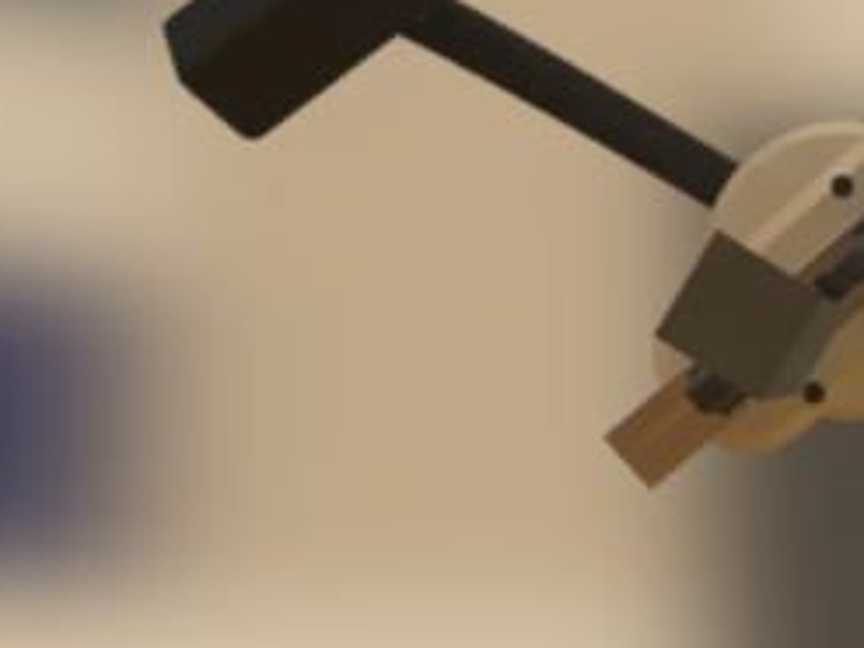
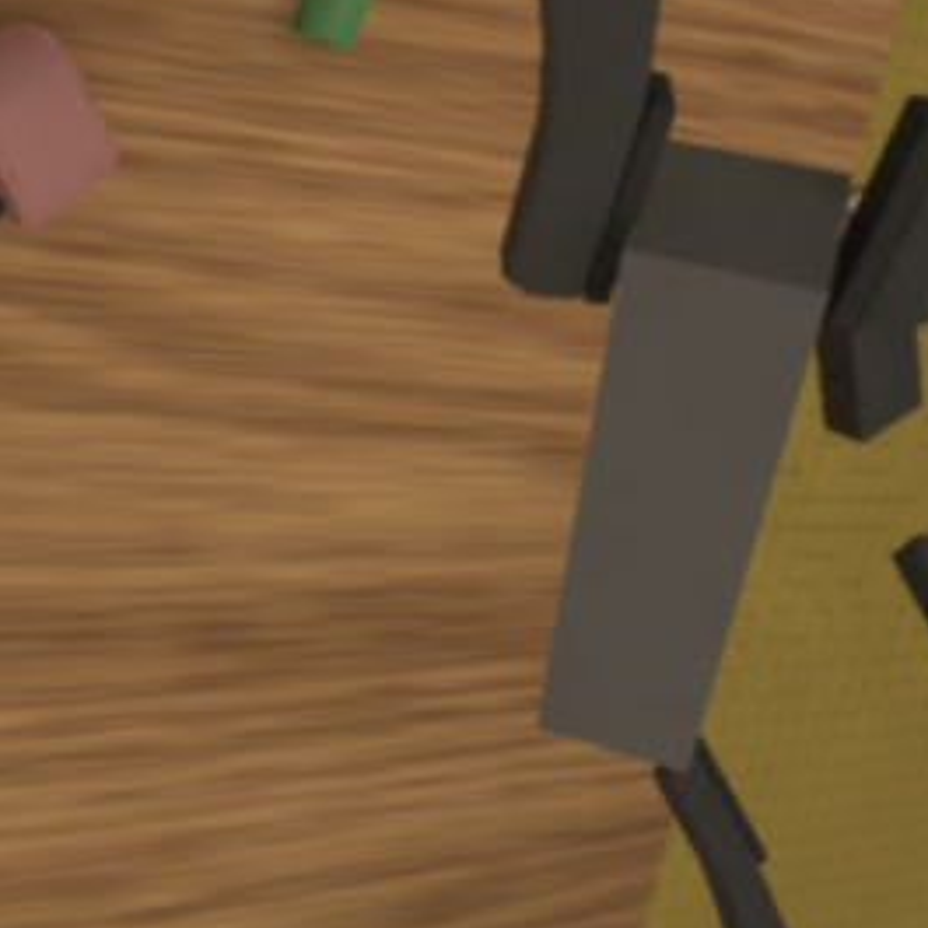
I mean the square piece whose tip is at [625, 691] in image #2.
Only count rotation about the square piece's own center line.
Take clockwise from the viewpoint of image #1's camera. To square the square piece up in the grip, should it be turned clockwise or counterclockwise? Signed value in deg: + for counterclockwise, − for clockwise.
-18
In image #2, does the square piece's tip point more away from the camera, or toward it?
away
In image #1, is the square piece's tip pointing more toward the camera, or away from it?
toward
